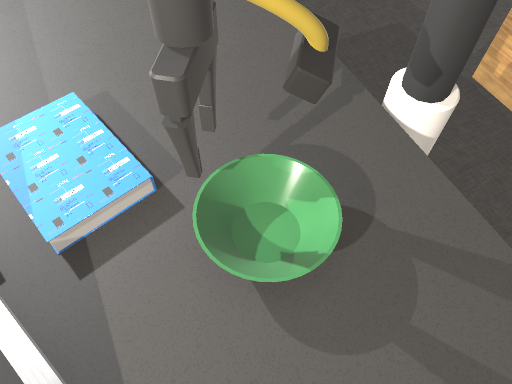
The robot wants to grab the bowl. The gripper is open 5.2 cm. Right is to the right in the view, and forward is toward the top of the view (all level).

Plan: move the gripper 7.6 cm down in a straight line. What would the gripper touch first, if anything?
The bowl
